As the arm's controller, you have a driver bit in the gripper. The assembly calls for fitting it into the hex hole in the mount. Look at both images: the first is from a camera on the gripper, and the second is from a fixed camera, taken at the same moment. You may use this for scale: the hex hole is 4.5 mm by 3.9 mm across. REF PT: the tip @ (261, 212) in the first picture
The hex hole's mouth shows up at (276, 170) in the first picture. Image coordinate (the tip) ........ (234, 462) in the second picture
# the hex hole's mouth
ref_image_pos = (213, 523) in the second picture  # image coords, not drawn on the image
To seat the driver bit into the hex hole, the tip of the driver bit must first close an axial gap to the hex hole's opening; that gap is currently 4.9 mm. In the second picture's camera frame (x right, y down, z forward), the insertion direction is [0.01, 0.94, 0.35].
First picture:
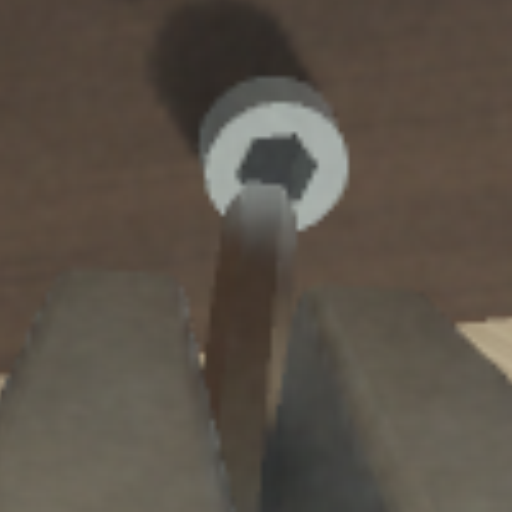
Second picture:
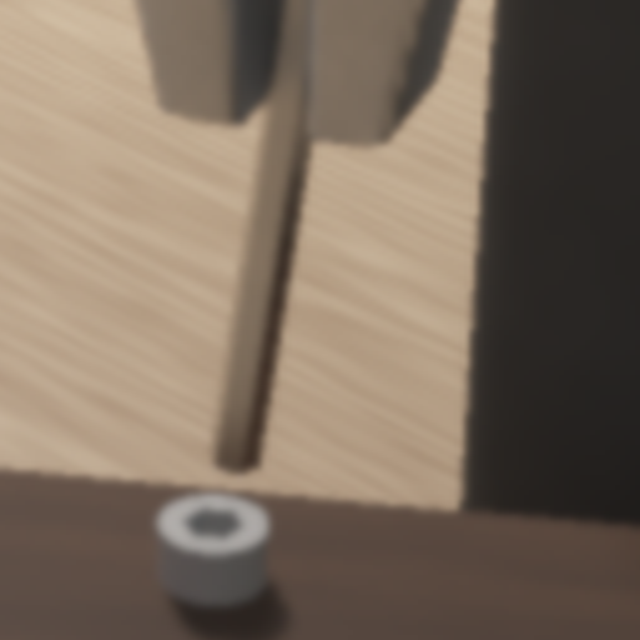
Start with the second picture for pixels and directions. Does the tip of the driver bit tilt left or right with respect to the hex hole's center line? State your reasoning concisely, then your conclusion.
Tip at (234, 462)
30 mm back along its center line: (293, 92)
If it were straight, that would be at (239, 70)
The difference has a component of 54.2 px right
At about 15.1 px/mm, that's 54.2 / 15.1 = 3.6 mm
Its tail end leans asin(3.6 / 30) = 7° that way, so its tip points left
=> left
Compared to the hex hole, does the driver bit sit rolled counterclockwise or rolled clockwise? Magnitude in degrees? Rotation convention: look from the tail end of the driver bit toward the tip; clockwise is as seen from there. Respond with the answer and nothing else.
clockwise, 12°
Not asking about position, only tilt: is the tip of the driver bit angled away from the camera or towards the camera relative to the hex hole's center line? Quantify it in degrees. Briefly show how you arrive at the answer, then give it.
If it were straight, the driver bit would be seen about 60° from end-on
It's seen about 55° from end-on
Its tail end leans 60 - 55 = 5° towards the camera, so its tip points away from the camera
=> away, 5°
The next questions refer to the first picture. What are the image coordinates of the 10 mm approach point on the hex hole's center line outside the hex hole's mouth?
(298, 240)
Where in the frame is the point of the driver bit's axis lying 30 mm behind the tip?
(238, 437)
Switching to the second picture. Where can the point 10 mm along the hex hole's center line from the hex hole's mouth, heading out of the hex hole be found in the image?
(214, 398)
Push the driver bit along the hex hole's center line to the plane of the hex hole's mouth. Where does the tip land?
(233, 523)
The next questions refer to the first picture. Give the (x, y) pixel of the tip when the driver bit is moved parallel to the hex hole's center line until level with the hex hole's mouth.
(251, 178)
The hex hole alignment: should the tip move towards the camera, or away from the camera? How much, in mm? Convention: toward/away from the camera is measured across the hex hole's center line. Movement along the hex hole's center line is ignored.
0.0 mm
